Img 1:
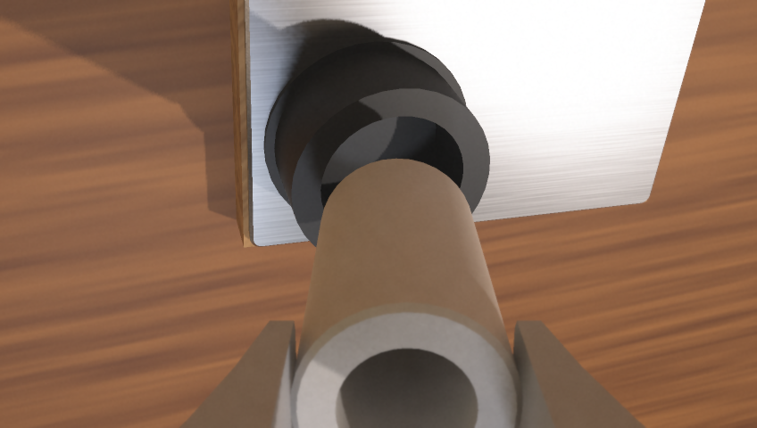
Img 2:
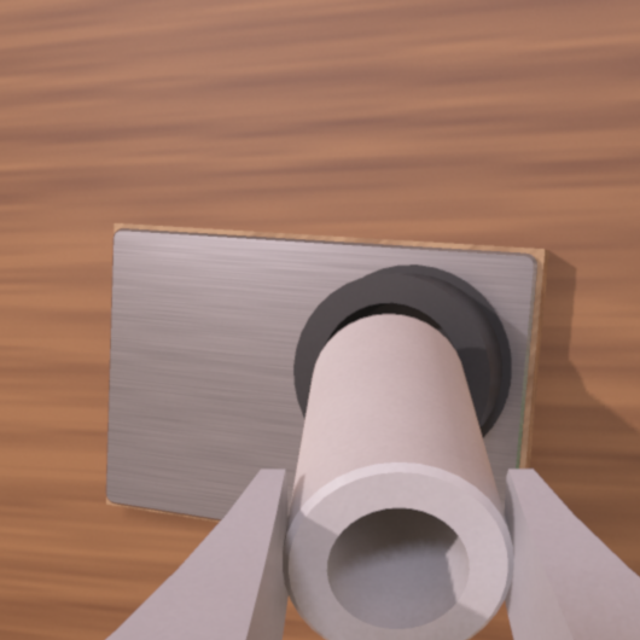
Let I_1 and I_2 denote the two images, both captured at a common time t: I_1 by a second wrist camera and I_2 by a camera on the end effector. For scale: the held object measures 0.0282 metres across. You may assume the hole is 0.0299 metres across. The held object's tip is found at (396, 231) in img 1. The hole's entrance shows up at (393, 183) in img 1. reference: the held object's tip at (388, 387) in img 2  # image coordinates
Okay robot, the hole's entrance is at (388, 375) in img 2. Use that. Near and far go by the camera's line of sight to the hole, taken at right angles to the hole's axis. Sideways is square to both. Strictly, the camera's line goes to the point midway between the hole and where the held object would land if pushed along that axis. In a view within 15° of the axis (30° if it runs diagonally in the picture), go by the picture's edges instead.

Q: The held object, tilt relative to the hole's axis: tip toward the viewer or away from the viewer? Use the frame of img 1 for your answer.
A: Away

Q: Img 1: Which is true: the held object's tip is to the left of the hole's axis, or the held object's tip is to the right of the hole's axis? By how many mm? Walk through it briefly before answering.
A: Tip at (396, 231), hole at (393, 183)
Gap along the axis ≈ 16.3 mm
Pushed straight in, it lands at (372, 185)
Its miss has a component of 19.6 px to the left
Scale that way ≈ 5.0 px/mm
Offset = 19.6 / 5.0 = 3.9 mm
Answer: Left, 3.9 mm

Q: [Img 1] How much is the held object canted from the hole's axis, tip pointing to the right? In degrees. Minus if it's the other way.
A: 8

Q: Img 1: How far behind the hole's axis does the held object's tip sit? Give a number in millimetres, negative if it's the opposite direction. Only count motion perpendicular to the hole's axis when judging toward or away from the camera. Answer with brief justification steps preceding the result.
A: Img 1: tip at (396, 231), hole at (393, 183)
Img 2: tip at (388, 387), hole at (388, 375)
Let g be the gap along the axis, d the offset away from img 1's camera, and s the offset to the right in img 1
s ≈ -3.9 mm
In img 1 it looks 8.1 mm out along the axis: 0.6 g + 0.8 d + 0.02 s = 8.1
In img 2 it looks 1.9 mm across the axis (down is positive): -1.0 d - 0.01 s = 1.9
Solving: g = 16.1 mm, d = -1.9 mm
Answer: -1.9
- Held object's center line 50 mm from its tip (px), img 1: (404, 372)
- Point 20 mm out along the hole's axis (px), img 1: (425, 239)
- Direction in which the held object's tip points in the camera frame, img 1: [0.00, -0.35, 0.94]
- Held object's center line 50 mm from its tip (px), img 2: (396, 531)
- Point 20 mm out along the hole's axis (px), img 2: (360, 388)
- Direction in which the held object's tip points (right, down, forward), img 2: [0.00, -0.35, 0.94]
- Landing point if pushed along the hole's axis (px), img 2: (409, 377)
